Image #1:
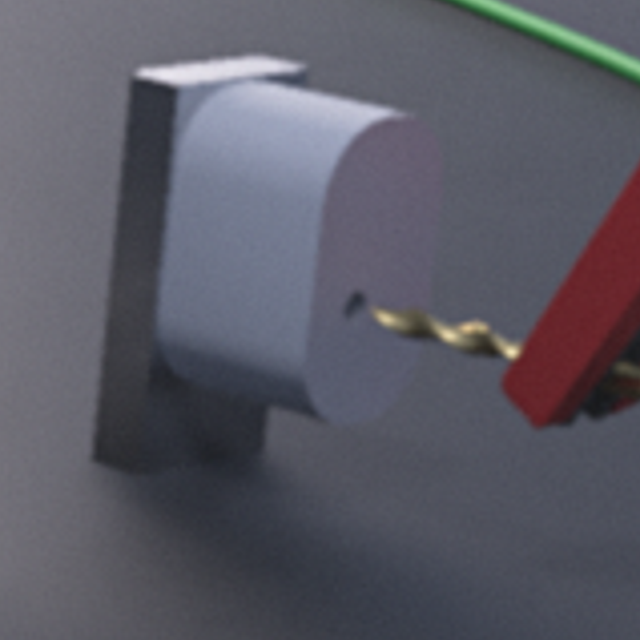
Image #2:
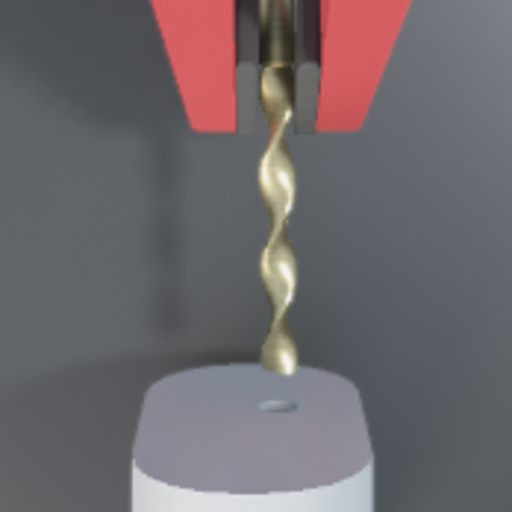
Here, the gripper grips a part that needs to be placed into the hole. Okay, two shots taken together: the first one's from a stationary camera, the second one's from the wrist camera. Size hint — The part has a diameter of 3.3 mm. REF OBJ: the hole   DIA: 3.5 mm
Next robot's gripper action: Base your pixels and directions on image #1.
It's lined up and straight, so guide it straight in.
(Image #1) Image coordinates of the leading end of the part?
[380, 314]
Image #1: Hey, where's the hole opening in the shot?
[355, 307]
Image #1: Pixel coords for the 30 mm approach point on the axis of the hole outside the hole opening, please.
[589, 370]
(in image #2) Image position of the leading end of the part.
[278, 369]
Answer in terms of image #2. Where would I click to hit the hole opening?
[279, 406]
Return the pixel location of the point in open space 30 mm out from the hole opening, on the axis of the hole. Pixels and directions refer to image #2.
[276, 74]
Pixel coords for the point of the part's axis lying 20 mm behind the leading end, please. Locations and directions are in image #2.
[277, 149]
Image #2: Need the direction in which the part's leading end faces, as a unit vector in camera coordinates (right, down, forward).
[0.01, 0.99, 0.12]
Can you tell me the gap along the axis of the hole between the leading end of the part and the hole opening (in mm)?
3.4
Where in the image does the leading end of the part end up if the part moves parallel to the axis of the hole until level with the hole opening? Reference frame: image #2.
[279, 406]
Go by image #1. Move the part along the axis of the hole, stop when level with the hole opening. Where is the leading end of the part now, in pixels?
[355, 307]
